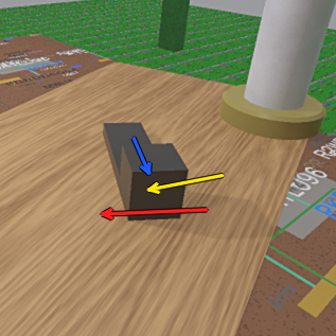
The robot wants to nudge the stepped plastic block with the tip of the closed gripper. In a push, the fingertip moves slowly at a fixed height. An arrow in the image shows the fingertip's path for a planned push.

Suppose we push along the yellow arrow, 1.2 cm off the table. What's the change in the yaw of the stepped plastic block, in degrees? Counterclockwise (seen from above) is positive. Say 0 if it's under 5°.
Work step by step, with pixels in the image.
The push goes from (222, 175) to (149, 189).
In the image, it goes mostly left.
The center of mass is at (141, 166).
The push's line passes below the center of mass.
Pushing left, below the center of mass, turns it clockwise.
Answer: -24
